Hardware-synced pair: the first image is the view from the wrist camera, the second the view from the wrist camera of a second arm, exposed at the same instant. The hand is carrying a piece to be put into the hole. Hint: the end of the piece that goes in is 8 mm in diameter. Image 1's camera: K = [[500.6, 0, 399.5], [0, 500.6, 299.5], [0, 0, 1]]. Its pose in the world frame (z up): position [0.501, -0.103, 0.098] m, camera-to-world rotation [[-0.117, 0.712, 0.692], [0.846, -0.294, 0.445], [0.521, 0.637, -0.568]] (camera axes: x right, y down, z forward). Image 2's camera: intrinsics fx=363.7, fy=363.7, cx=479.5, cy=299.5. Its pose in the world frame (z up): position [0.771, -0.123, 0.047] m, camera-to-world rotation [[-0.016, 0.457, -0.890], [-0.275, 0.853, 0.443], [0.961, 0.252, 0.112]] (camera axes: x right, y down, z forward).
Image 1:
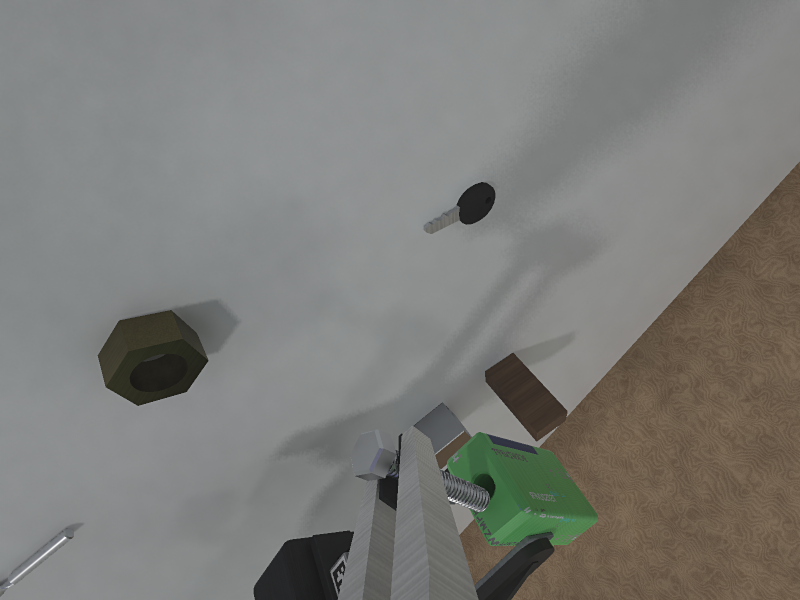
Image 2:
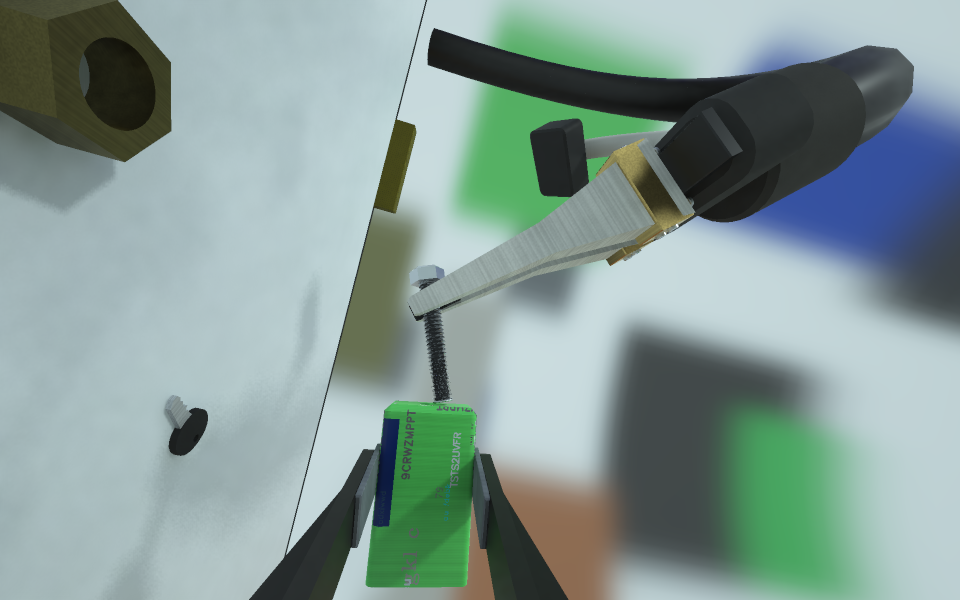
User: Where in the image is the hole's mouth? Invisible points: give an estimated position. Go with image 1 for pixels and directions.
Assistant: (482, 486)

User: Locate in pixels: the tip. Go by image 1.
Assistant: (481, 500)

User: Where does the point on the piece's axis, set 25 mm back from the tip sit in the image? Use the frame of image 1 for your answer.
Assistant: (432, 479)

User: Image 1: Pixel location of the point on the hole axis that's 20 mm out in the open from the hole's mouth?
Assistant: (448, 482)

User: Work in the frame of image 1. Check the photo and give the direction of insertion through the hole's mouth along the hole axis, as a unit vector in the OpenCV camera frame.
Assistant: [0.66, 0.33, 0.68]

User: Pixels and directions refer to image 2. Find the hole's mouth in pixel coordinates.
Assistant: (433, 404)

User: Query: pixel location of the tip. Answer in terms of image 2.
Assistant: (443, 401)

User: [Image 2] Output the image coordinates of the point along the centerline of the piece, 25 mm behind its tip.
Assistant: (435, 337)

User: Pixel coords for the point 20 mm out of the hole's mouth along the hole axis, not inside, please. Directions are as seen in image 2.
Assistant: (437, 352)

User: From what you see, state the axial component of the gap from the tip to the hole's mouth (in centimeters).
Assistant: 0.13

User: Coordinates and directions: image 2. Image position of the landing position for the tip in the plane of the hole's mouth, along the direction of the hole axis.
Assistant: (442, 405)

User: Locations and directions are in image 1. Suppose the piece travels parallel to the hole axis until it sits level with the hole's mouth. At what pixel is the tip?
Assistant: (483, 500)

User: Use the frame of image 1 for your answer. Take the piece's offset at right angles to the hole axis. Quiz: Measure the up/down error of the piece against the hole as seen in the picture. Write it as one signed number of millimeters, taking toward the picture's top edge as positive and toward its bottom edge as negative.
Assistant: -4.4 mm

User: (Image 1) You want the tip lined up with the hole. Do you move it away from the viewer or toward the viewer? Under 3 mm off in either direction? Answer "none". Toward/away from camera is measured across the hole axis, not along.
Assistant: none

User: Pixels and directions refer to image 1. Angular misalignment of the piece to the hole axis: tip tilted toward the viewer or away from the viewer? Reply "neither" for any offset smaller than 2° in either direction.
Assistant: Toward

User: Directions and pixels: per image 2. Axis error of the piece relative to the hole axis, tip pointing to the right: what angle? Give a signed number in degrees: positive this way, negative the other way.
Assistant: +11.9
